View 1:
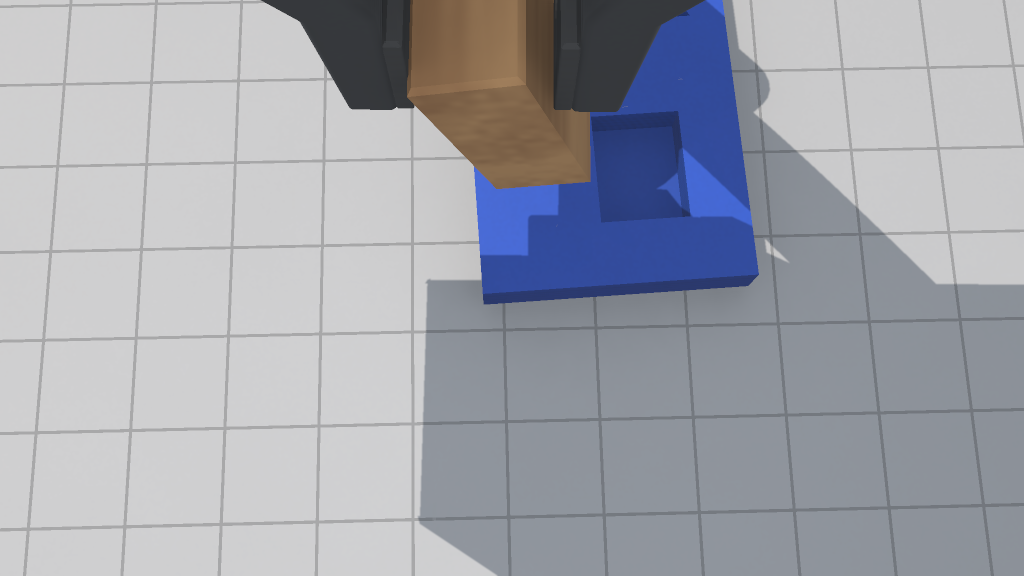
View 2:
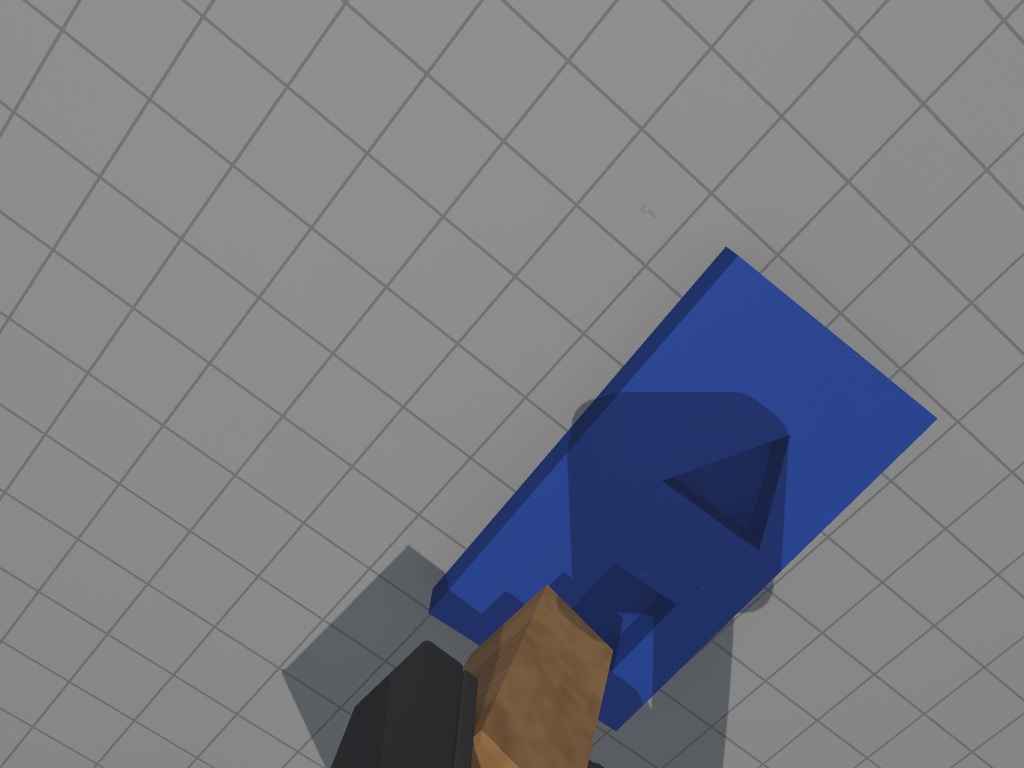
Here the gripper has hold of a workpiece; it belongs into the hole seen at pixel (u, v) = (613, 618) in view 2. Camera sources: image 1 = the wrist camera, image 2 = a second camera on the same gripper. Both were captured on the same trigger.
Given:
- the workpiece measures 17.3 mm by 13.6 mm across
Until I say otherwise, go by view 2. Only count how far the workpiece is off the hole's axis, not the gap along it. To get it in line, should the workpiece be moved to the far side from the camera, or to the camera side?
To the far side from the camera, 10.9 mm.
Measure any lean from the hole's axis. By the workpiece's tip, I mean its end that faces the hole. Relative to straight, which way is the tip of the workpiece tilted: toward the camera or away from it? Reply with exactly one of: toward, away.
away
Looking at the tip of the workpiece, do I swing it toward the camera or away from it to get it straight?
Toward
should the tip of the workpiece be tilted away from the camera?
no
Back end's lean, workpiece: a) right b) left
b
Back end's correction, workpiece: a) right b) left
a
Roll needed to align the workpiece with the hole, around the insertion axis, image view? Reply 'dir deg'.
ccw 5
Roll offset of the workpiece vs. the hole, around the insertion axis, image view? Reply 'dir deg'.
cw 5
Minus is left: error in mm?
-12.3 mm
